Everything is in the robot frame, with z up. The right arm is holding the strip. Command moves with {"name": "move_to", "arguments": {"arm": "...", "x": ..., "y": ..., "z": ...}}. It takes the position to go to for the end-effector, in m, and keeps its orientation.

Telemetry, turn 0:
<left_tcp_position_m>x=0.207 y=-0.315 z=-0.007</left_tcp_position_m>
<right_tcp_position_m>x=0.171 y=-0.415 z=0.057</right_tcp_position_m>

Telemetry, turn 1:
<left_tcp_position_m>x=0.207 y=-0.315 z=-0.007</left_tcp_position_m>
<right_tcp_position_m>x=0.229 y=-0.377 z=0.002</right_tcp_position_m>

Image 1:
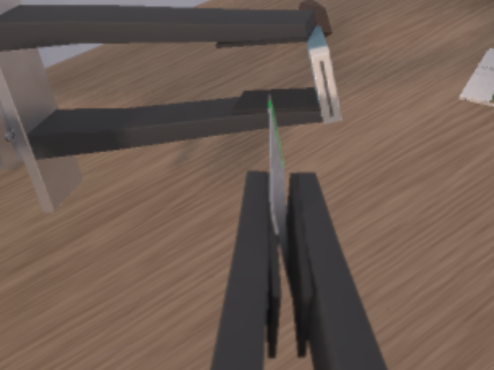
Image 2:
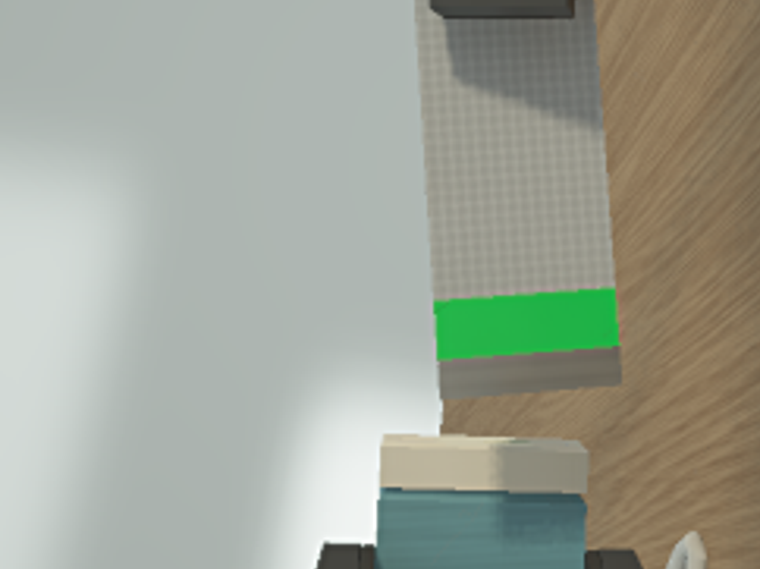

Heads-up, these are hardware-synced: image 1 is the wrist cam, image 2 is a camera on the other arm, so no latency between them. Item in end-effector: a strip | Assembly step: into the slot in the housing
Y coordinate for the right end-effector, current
-0.377
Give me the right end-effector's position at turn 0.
x=0.171 y=-0.415 z=0.057
